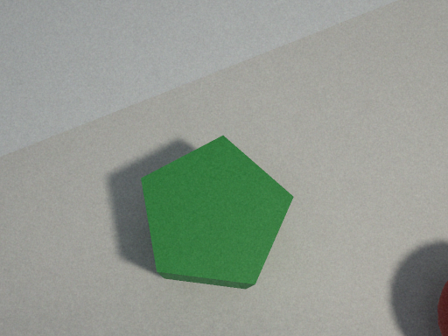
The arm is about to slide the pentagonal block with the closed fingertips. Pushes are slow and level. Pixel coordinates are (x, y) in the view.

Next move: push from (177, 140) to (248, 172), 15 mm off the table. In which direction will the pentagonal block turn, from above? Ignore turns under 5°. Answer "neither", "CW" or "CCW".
CW
